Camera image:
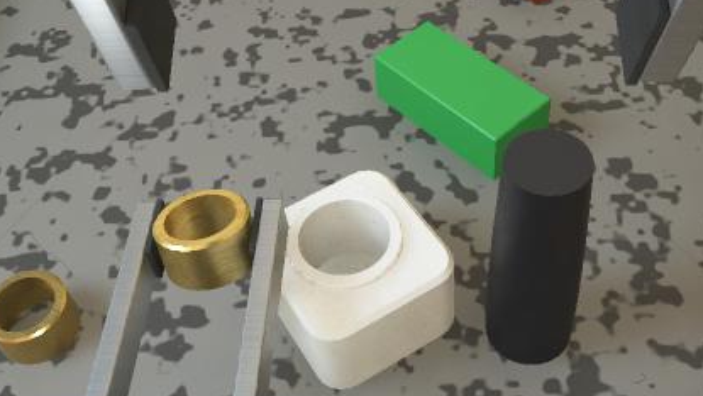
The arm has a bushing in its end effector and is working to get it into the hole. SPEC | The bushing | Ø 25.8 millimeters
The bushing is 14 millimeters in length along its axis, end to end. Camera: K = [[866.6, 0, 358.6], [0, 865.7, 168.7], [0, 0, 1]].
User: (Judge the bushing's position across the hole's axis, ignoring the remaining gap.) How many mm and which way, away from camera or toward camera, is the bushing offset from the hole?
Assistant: 2.4 mm toward the camera.
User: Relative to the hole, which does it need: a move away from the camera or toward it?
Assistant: away
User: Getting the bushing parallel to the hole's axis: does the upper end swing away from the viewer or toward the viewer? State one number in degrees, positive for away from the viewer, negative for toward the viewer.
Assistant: -15.0
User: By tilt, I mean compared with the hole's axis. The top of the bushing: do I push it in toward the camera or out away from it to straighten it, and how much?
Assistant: In toward the camera, 15.0 degrees
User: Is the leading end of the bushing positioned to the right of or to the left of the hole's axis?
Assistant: left
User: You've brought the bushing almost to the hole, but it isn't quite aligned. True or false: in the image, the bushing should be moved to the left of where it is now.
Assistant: False
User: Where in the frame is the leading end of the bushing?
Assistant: (213, 258)
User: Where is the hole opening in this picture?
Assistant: (344, 236)
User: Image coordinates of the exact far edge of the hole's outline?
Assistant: (332, 201)
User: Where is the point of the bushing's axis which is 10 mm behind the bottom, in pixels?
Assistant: (204, 229)
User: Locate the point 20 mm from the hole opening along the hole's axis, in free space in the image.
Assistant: (336, 192)
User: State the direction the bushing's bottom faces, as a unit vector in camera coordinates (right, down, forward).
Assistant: [0.14, 0.82, 0.56]
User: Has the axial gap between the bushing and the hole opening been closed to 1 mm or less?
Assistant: no
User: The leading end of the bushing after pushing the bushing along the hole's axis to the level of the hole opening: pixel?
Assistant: (220, 277)
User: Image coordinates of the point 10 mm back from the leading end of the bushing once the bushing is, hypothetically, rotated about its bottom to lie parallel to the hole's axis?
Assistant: (205, 236)
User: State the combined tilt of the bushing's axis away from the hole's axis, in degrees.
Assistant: 15.0
